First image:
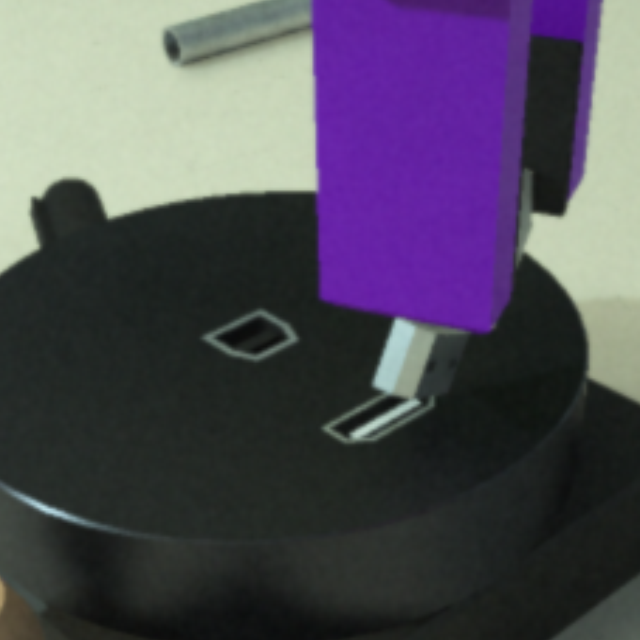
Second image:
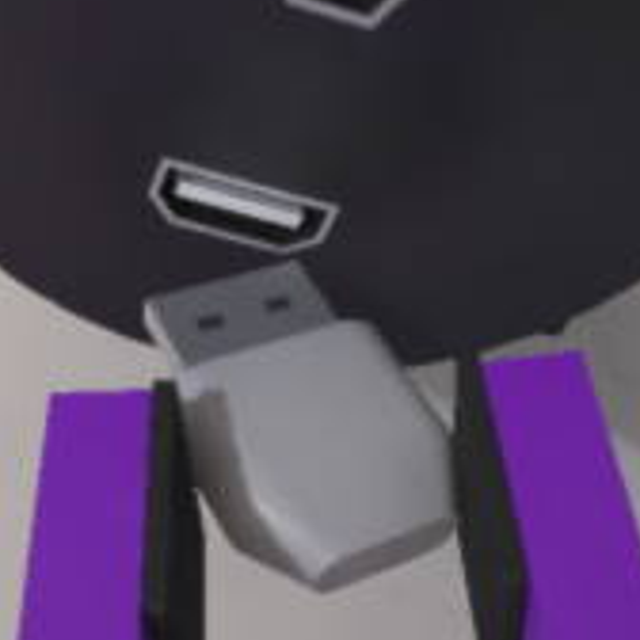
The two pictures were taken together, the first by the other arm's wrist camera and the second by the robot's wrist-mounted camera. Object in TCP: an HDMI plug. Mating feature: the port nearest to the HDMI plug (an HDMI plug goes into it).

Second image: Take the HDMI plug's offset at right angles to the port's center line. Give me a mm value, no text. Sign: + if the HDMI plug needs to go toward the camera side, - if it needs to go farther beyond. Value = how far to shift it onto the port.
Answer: 4.7

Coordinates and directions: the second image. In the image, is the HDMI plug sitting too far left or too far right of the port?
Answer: Left

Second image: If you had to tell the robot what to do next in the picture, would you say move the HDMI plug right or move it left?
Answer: I'd say move it right.

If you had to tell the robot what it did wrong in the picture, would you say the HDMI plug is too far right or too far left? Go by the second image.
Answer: I'd say it's too far left.

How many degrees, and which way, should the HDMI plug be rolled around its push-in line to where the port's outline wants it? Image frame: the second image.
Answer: 14° clockwise.

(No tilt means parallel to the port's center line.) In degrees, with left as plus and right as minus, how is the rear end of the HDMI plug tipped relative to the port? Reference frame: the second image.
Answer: -25°

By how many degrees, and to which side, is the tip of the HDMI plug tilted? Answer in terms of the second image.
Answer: 25° to the left

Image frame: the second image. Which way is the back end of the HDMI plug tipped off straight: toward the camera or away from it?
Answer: The back end is tipped away from the camera.

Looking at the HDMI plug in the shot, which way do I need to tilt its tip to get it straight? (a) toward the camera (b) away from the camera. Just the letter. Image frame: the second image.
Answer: b

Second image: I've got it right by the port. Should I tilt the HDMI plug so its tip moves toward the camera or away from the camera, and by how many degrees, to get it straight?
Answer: Tip away from the camera, 10°
